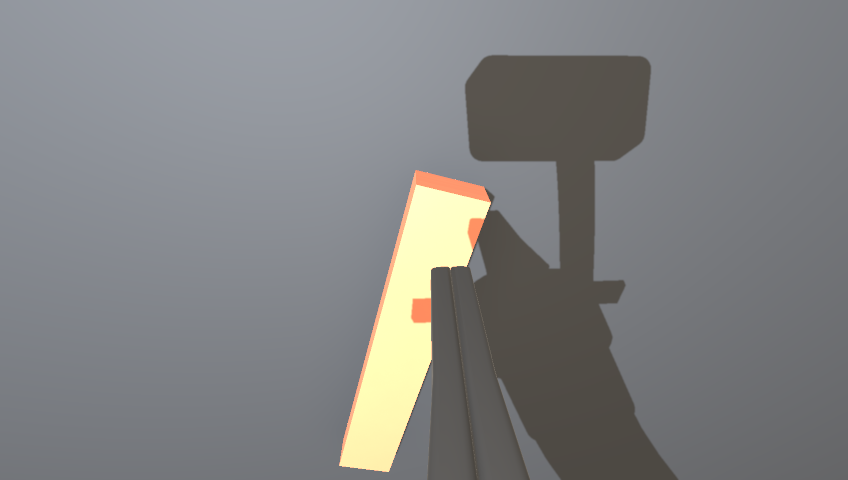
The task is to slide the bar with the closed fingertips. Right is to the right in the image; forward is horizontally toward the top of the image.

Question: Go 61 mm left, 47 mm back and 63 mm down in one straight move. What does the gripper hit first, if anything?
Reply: Nothing
